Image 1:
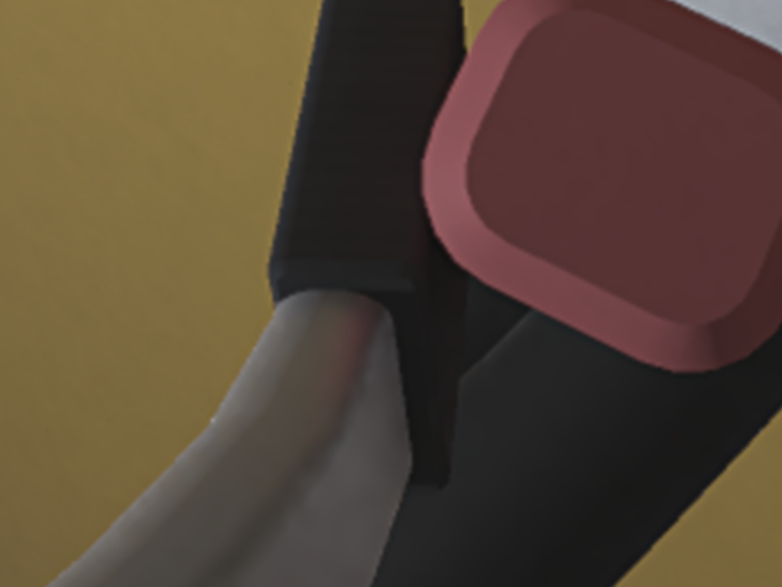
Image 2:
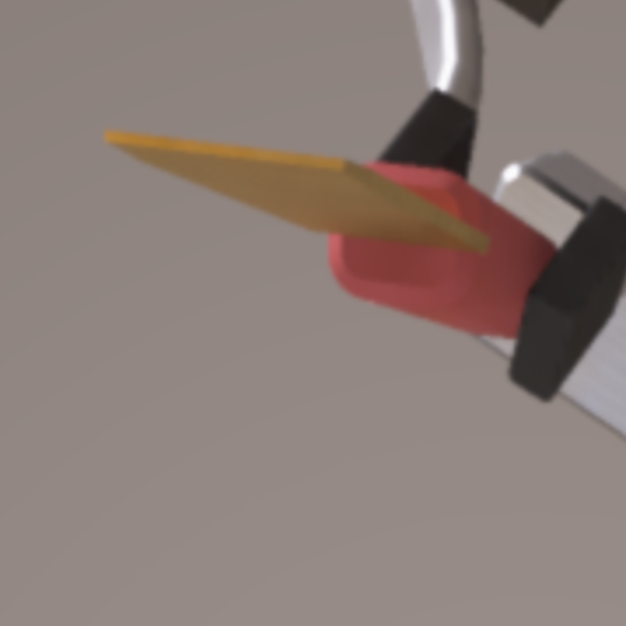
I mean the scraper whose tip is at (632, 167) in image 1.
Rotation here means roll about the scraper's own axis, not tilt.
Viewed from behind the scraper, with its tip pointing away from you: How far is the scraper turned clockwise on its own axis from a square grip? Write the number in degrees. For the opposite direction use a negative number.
24
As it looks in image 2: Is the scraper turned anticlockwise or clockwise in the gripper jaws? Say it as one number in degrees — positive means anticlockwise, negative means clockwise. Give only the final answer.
24
